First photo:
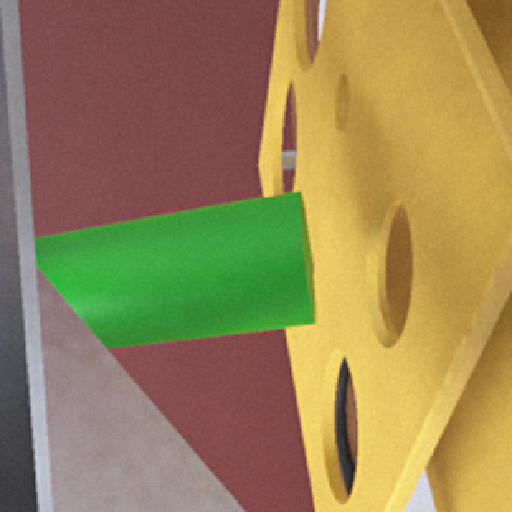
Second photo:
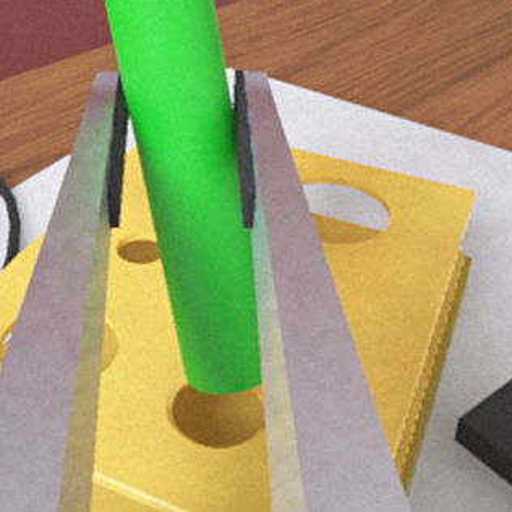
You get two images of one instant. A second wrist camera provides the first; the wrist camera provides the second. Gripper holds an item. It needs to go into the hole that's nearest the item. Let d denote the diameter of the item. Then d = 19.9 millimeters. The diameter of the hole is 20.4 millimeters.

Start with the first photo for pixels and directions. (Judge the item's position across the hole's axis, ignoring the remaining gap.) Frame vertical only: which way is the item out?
Toward the top
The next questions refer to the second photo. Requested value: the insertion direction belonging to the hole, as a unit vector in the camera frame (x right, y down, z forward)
[0.00, 0.90, 0.43]
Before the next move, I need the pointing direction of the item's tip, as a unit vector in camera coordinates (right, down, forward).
[0.19, 0.95, 0.24]
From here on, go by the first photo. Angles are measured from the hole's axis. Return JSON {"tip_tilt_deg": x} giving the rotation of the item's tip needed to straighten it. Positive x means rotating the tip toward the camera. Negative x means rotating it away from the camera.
{"tip_tilt_deg": -14}
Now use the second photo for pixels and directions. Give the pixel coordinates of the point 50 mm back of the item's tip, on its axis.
(187, 142)
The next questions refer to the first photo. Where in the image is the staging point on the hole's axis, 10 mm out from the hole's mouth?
(316, 273)
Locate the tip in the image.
(308, 257)
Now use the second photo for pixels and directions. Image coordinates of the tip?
(231, 364)
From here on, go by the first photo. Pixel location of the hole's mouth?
(387, 270)
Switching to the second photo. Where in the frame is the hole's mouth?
(218, 404)
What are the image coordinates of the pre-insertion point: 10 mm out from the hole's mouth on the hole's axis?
(219, 369)
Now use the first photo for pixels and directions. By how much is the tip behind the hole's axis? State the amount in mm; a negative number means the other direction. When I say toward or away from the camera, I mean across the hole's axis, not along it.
-0.9
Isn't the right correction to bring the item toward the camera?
No
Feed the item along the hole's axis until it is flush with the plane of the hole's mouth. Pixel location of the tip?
(389, 254)
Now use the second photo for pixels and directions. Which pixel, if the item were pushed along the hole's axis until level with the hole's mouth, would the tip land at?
(229, 404)
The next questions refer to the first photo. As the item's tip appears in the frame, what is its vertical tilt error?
Tip tilted up
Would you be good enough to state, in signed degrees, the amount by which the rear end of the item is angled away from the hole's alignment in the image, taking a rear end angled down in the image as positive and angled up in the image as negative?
+6°
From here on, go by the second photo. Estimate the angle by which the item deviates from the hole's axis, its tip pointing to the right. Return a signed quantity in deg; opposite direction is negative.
11
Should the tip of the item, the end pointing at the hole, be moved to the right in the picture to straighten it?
No
